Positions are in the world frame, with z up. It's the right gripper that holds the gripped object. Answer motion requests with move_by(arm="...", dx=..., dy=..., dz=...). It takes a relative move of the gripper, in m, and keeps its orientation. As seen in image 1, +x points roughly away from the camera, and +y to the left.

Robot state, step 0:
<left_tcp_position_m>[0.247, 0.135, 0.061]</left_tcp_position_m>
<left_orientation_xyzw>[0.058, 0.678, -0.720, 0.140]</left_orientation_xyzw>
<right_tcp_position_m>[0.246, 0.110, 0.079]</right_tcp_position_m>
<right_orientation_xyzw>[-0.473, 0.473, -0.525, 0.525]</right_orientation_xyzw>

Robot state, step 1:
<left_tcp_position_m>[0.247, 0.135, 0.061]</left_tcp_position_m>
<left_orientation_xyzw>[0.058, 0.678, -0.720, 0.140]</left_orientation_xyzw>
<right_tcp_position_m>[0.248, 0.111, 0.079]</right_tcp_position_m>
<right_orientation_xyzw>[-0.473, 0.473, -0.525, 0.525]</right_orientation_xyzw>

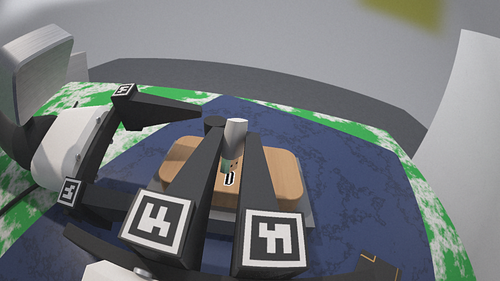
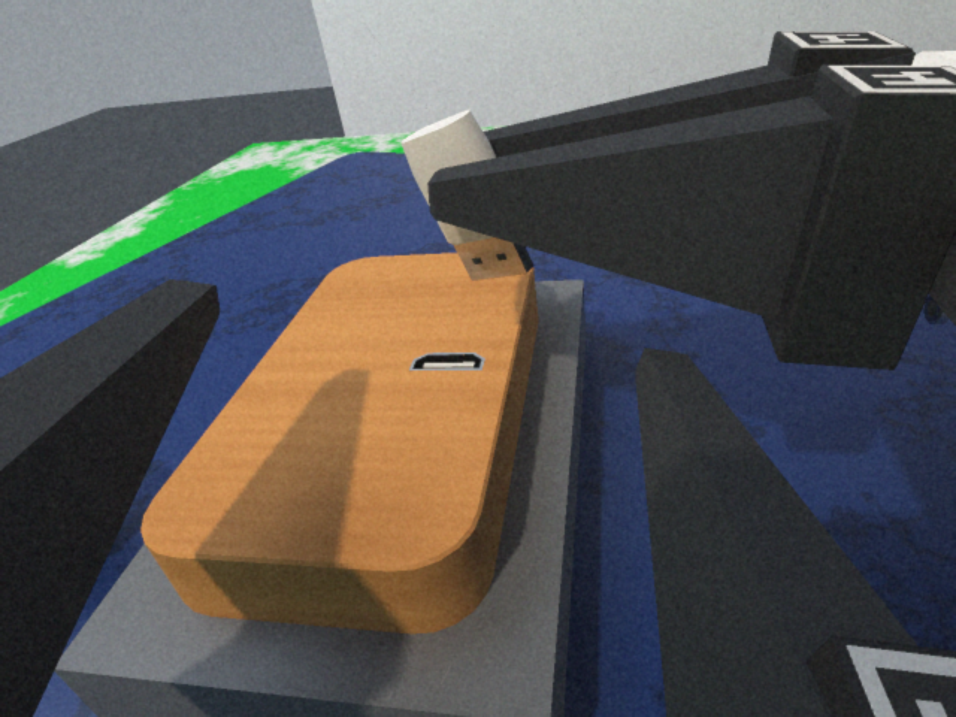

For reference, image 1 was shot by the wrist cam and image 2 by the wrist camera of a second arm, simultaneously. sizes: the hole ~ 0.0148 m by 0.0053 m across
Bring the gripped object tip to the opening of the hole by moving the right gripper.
move_by(arm="right", dx=0.015, dy=0.000, dz=-0.021)
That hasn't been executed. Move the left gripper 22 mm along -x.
move_by(arm="left", dx=-0.022, dy=0.000, dz=0.000)
